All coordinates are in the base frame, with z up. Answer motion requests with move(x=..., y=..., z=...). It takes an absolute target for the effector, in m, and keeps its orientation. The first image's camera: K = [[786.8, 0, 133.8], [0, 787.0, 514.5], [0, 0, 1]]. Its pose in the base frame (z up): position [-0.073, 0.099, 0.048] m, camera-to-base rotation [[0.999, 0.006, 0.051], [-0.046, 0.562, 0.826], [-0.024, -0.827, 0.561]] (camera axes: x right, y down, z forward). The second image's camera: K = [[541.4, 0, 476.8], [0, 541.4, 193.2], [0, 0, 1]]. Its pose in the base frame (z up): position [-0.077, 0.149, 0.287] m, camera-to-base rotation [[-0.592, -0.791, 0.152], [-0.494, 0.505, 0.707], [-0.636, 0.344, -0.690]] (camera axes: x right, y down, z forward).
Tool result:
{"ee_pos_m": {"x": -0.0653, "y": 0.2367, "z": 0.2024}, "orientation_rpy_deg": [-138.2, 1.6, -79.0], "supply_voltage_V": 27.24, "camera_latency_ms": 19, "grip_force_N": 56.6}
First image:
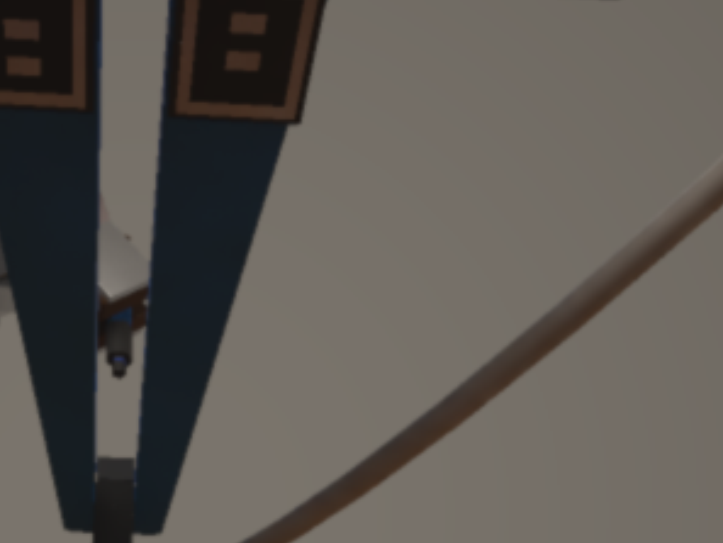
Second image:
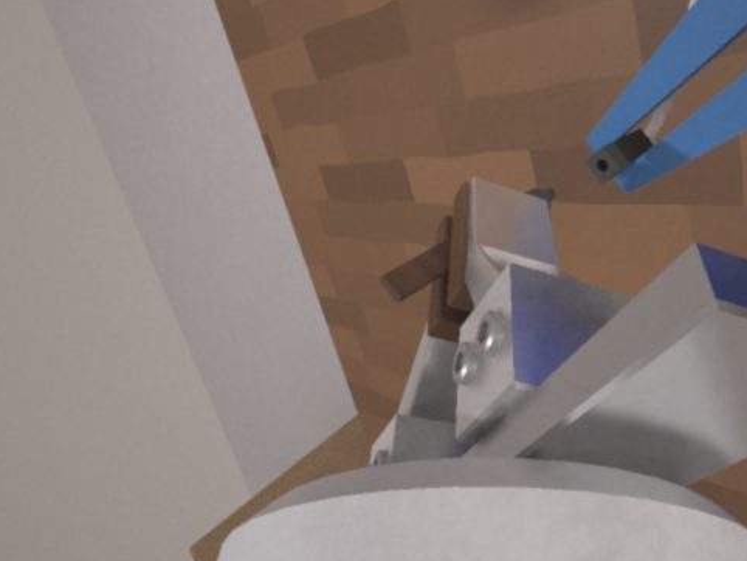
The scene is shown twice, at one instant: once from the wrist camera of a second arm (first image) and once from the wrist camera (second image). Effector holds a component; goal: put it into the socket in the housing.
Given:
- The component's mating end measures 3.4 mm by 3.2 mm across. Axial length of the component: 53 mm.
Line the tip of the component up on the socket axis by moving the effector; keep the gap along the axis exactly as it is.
move(x=-0.0651, y=0.2377, z=0.2024)

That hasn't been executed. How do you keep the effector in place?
move(x=-0.0653, y=0.2367, z=0.2024)

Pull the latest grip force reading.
56.6 N
